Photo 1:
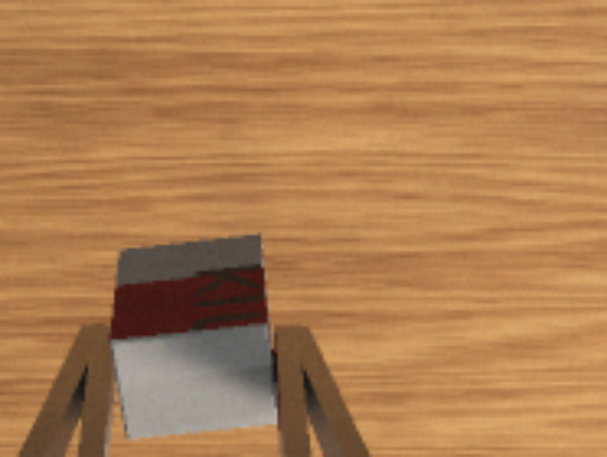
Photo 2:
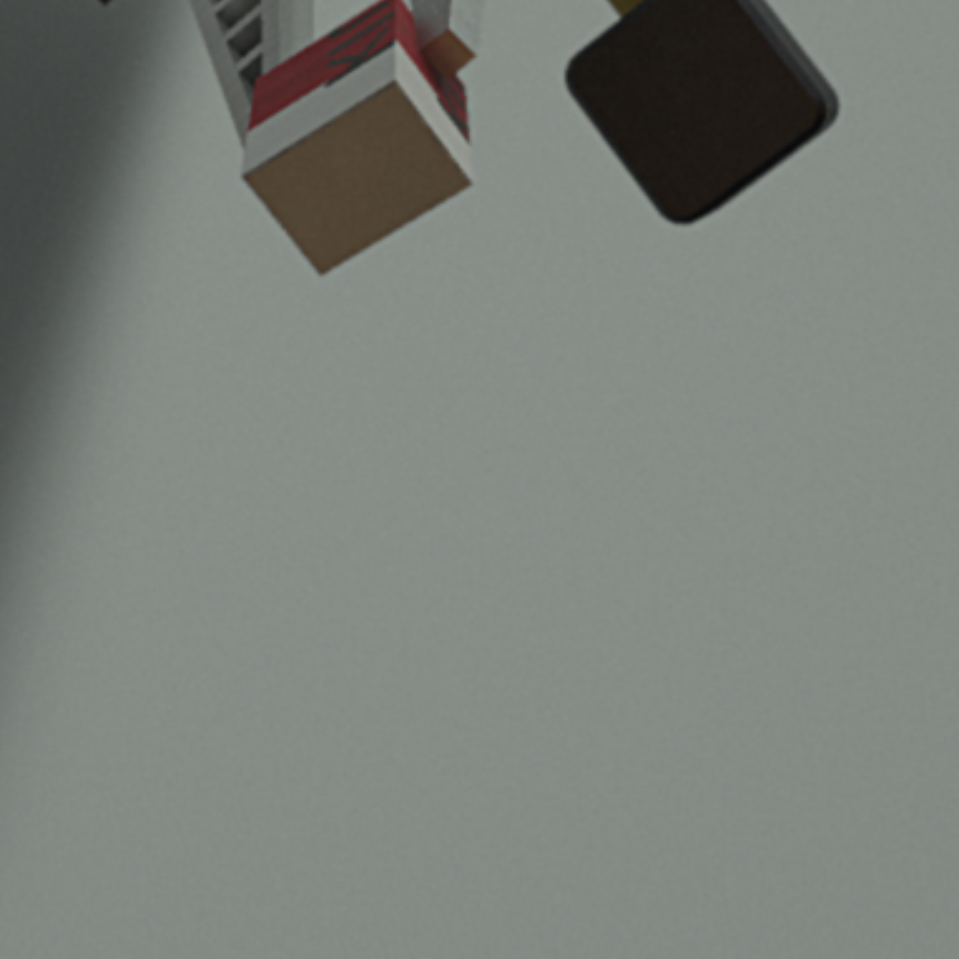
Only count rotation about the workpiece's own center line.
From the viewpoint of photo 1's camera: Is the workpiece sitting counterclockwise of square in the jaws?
Yes
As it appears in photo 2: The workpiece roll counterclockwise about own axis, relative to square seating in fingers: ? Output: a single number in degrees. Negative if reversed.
-7.4
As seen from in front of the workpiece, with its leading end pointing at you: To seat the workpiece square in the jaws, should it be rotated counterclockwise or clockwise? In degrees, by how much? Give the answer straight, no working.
7.4° counterclockwise
